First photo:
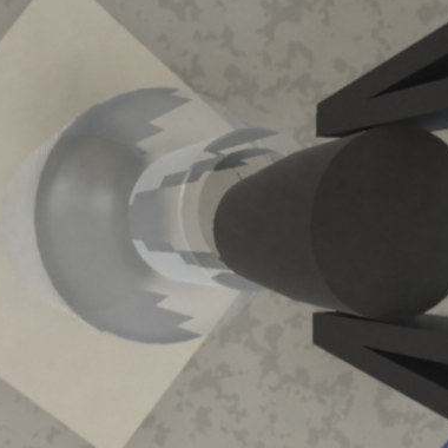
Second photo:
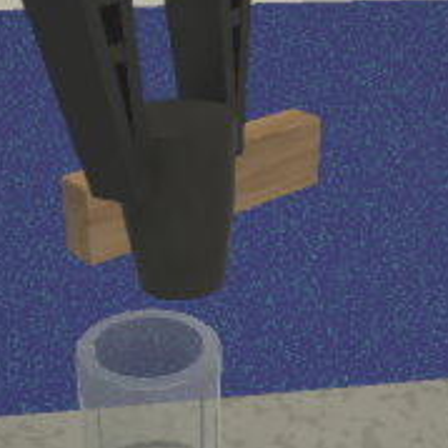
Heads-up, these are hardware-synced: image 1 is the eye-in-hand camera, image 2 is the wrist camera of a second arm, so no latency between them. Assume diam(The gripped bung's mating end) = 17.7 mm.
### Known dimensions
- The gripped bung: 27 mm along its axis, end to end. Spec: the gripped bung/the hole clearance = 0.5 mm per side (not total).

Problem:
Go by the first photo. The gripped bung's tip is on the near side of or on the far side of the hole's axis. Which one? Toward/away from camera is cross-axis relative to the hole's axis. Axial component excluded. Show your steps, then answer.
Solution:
The first photo: tip at [261, 228], hole at [256, 210]
The second photo: tip at [182, 279], hole at [148, 345]
Let g be the gap along the axis, d the offset away from the first photo's camera, and s the offset downward in the first photo
s ≈ 2.5 mm
In the first photo it looks 0.6 mm out along the axis: 0.42 g + 0.91 d - 0.02 s = 0.6
In the second photo it looks 10.2 mm out along the axis: 0.84 g + 0.35 d + 0.42 s = 10.2
Solving: g = 13.1 mm, d = -5.3 mm
Answer: Near side
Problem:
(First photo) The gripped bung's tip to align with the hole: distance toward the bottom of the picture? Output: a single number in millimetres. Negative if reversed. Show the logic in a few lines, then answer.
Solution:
Tip at [261, 228], hole at [256, 210]
Gap along the axis ≈ 13.3 mm
Pushed straight in, it lands at [222, 229]
Its miss has a component of 16.6 px toward the bottom of the picture
Scale that way ≈ 6.78 px/mm
Offset = 16.6 / 6.78 = 2.4 mm
Answer: -2.4
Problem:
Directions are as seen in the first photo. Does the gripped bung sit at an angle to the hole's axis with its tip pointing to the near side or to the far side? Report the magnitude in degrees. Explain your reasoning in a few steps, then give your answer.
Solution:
If it were straight, the gripped bung would be seen about 25° from end-on
It's seen about 28° from end-on
Its rear end leans 28 - 25 = 3° to the far side, so its tip points to the near side
Answer: 3° to the near side
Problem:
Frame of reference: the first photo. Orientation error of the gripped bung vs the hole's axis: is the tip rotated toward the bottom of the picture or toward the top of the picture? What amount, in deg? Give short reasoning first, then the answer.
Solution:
Tip at [261, 228]
20 mm back along its center line: [352, 225]
If it were straight, that would be at [345, 225]
The difference has a component of 0.1 px toward the top of the picture
At about 9.6 px/mm, that's 0.1 / 9.6 = 0.0 mm
Its rear end leans asin(0.0 / 20) = 0° that way
Answer: 0°
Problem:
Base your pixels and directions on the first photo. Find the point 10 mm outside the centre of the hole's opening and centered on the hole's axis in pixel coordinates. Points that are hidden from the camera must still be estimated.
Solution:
[288, 208]
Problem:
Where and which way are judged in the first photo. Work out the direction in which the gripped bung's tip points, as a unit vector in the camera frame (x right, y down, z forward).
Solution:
[-0.26, -0.10, 0.96]
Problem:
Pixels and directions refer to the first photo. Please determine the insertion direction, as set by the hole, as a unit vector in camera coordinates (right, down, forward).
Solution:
[-0.22, -0.10, 0.97]
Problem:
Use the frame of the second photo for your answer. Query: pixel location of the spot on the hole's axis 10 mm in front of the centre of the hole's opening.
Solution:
[146, 294]
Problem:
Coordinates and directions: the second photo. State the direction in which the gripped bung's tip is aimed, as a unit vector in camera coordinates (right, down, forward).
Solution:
[0.03, 0.90, 0.44]
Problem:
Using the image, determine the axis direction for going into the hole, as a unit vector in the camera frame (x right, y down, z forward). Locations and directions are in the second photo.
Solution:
[-0.01, 0.89, 0.46]
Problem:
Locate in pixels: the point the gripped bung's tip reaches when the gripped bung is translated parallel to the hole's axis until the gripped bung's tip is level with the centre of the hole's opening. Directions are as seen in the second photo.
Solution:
[183, 349]
